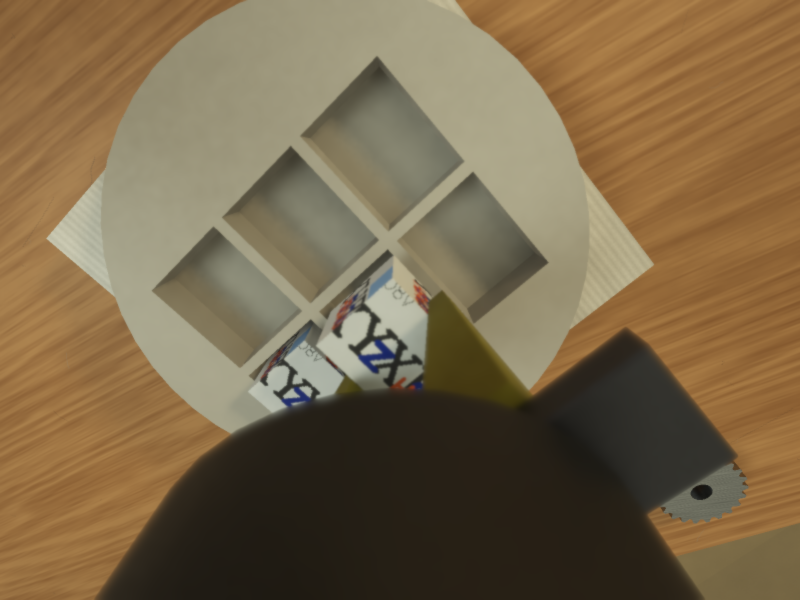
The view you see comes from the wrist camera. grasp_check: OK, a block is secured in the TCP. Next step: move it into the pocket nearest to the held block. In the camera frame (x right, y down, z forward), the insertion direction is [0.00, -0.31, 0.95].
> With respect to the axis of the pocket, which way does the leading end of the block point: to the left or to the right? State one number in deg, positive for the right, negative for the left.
0
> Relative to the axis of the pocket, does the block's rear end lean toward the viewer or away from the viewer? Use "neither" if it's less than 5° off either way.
neither
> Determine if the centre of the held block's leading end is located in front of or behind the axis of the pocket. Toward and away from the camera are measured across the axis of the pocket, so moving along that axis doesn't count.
in front
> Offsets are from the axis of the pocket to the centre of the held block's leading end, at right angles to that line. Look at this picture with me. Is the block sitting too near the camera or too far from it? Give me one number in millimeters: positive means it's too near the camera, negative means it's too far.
+3.5 mm
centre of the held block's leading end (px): (398, 321)
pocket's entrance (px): (392, 321)
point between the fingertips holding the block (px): (399, 334)
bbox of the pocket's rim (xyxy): [318, 249, 464, 386]
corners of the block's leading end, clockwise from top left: (331, 311), (393, 254), (465, 331), (403, 382)
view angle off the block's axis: 21°
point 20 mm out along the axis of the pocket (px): (391, 342)
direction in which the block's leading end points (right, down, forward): [0.00, -0.31, 0.95]
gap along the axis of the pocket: 9.0 mm
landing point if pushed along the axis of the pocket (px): (398, 313)
